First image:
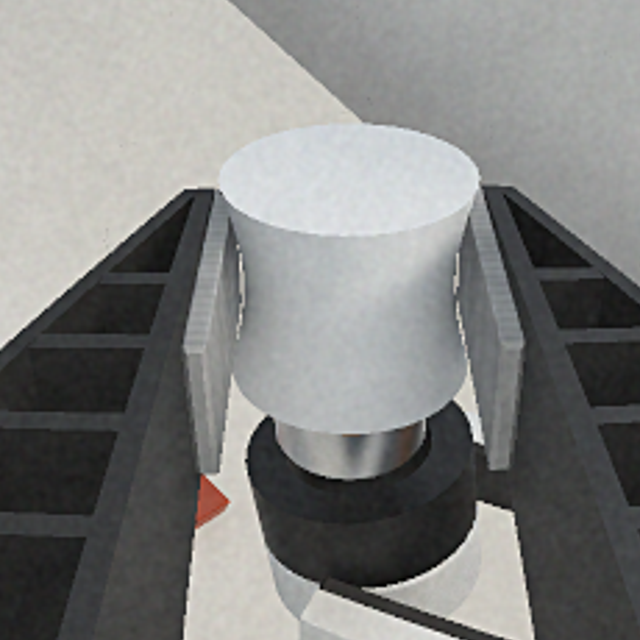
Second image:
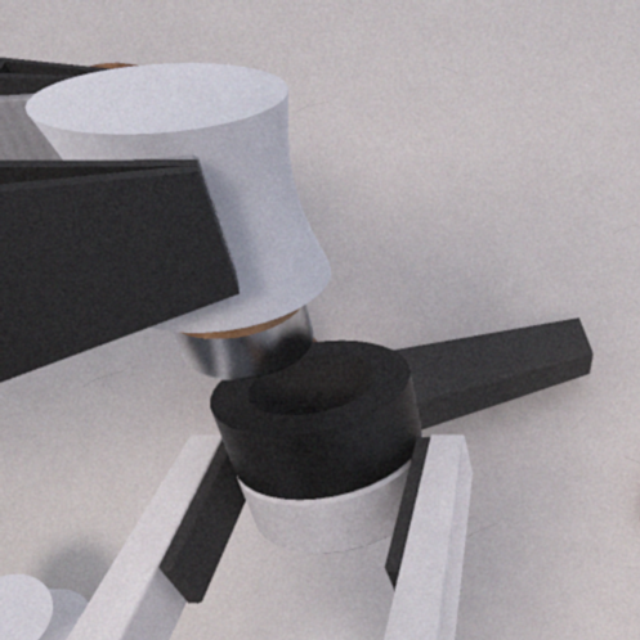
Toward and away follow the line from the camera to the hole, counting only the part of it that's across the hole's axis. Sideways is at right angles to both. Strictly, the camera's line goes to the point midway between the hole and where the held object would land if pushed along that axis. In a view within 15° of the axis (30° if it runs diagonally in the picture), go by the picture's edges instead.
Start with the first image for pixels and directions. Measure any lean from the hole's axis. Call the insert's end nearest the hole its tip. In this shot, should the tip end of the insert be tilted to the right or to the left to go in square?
It should be tilted to the right.

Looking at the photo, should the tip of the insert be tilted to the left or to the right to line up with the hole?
To the right.

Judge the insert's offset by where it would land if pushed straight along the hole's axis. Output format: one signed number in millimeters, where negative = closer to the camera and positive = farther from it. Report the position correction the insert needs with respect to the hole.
7.0

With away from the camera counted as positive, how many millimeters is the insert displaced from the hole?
-7.0 mm

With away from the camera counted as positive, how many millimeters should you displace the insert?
7.0 mm

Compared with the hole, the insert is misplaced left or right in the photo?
Left
